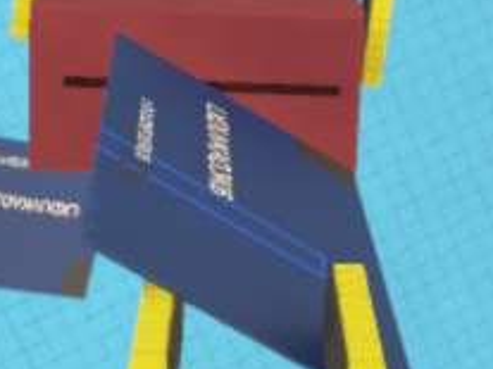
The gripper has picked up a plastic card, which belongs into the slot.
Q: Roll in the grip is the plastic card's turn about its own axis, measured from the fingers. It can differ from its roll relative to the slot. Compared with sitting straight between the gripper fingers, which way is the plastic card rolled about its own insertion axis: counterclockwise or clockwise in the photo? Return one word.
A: clockwise
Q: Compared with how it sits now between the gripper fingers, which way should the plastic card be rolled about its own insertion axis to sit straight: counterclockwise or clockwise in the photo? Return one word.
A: counterclockwise
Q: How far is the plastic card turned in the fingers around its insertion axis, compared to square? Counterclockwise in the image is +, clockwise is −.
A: -31°
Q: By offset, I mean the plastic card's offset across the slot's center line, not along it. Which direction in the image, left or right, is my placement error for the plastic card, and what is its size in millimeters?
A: Right, 6.9 mm
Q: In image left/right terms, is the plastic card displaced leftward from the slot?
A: No
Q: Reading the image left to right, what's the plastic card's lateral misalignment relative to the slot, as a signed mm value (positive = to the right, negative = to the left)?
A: +6.9 mm
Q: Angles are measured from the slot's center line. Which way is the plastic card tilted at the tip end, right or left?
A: Left
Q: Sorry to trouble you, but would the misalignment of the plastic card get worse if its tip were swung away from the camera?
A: No
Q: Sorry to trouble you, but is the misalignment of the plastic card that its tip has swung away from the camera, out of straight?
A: No
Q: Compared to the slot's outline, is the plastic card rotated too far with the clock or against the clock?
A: with
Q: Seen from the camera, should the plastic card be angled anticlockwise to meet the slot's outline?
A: Yes
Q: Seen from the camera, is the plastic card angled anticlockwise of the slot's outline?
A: No
